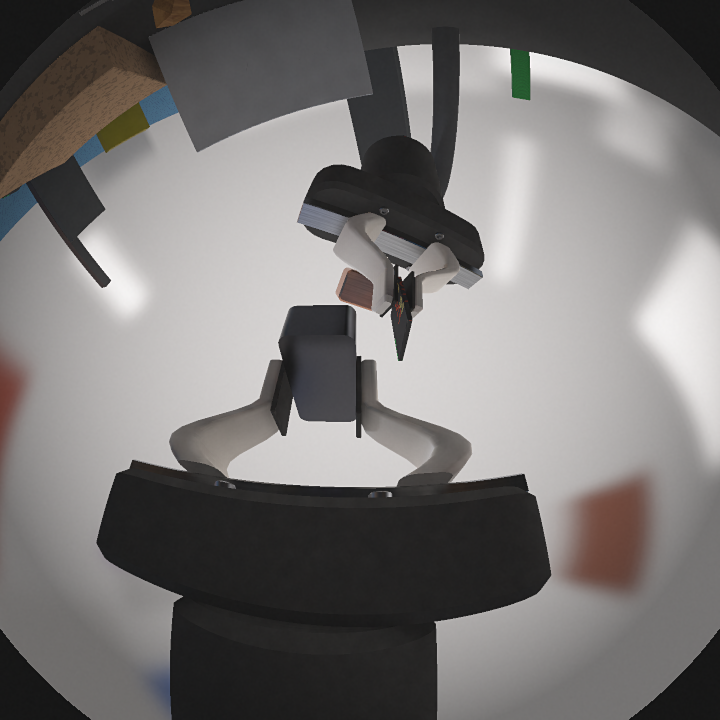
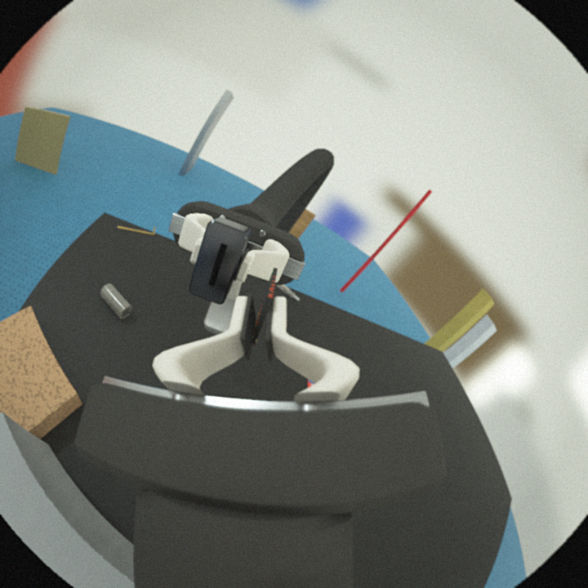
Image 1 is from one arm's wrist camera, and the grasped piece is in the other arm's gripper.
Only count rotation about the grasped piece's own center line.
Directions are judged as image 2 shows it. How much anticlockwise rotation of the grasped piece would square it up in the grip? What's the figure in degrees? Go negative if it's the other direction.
20

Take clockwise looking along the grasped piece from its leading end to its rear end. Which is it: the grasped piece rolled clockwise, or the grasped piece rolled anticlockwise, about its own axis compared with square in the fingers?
Anticlockwise

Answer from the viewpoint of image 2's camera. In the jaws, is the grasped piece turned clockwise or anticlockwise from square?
Clockwise

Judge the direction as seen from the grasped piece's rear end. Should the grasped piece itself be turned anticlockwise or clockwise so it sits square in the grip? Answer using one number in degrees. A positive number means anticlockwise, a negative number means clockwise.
20
